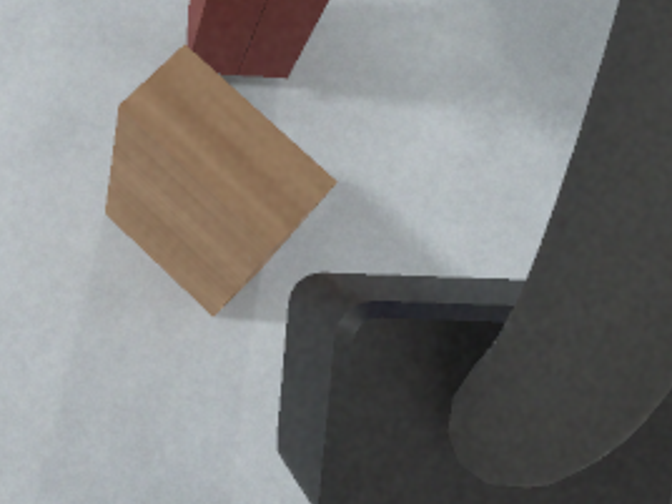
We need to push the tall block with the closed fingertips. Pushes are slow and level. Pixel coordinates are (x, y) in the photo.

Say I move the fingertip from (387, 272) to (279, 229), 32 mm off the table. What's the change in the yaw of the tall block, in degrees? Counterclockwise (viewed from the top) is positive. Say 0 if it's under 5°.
0
